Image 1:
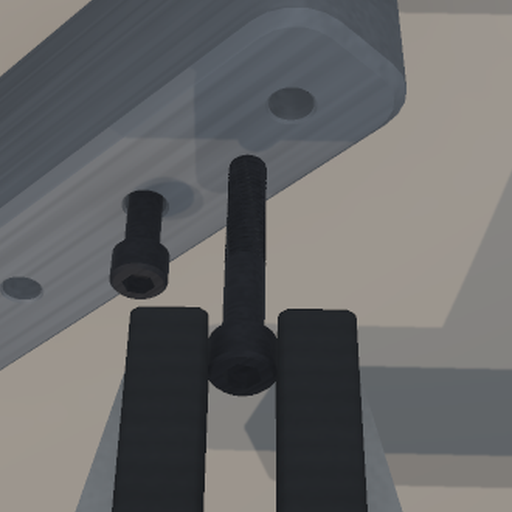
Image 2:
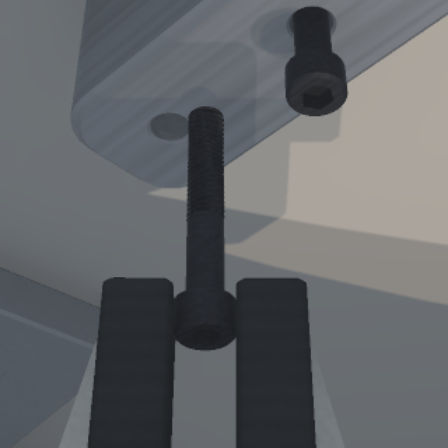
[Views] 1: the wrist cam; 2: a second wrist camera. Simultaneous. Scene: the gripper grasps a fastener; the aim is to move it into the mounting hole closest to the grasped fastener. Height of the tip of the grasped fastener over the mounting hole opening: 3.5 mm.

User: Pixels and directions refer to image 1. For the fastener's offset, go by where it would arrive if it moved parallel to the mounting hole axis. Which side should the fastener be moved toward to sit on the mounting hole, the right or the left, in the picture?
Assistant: right

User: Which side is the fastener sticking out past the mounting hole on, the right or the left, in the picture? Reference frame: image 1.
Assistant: left

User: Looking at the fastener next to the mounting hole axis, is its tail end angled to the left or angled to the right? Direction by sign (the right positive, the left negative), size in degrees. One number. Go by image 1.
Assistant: 0

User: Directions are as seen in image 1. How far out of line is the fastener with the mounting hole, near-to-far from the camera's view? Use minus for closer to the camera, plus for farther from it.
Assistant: +5.5 mm

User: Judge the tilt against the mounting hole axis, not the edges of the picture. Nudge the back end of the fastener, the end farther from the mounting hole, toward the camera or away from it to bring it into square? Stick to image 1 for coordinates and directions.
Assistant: Away from it
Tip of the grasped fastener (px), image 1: (247, 167)
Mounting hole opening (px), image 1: (291, 106)
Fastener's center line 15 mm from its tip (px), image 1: (244, 274)
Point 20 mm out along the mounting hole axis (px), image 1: (294, 260)
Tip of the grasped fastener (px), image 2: (206, 116)
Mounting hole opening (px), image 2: (170, 128)
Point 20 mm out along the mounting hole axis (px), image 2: (163, 267)
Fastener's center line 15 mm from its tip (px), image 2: (205, 230)
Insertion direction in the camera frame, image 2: [0.01, -0.73, 0.69]
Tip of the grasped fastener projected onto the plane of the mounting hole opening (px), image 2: (206, 94)
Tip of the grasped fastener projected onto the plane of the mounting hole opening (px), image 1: (248, 143)
